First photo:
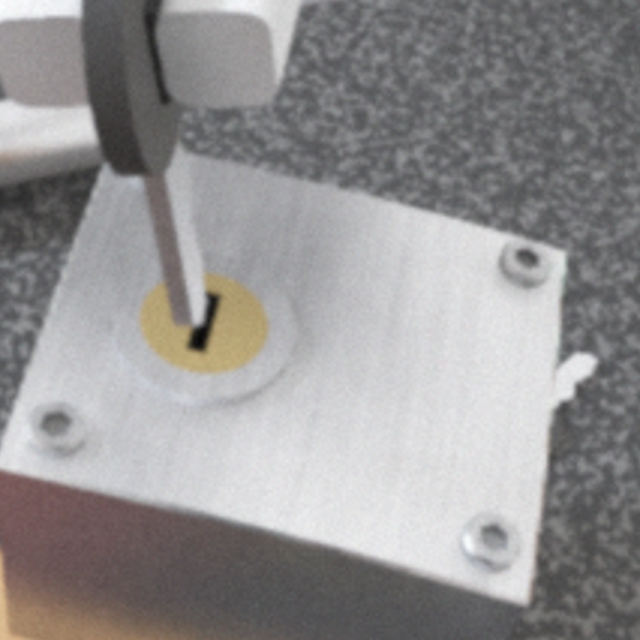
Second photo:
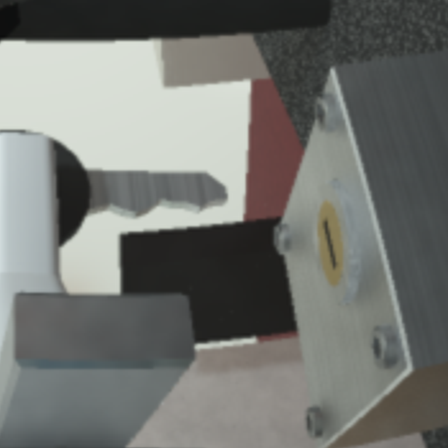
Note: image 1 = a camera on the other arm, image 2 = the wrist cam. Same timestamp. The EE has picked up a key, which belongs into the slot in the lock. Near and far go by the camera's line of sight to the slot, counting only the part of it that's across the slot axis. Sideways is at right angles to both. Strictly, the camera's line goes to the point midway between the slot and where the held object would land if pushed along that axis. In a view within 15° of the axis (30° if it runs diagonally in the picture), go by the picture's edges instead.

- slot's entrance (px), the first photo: (204, 321)
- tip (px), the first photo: (193, 311)
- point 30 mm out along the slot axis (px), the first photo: (232, 132)
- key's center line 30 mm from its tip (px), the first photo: (148, 77)
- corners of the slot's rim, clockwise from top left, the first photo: (202, 290), (222, 295), (205, 354), (185, 349)
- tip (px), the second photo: (225, 195)
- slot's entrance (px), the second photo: (330, 243)
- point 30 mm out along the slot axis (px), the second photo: (147, 264)
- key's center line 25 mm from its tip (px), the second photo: (77, 193)
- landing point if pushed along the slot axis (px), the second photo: (316, 184)
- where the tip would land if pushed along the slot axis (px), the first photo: (181, 401)

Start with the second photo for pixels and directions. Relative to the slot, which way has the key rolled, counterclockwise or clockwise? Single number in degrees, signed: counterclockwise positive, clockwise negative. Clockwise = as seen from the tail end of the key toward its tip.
+5

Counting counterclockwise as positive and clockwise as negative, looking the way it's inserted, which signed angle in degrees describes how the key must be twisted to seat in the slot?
-5°

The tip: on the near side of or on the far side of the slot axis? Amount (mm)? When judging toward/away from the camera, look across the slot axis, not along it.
far side, 4.9 mm

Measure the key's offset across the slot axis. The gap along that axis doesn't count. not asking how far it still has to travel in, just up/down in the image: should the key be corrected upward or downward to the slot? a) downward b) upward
a

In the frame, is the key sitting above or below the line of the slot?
Above

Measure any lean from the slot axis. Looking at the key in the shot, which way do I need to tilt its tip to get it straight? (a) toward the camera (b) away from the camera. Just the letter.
a

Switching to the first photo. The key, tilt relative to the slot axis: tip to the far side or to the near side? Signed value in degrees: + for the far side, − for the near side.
-1
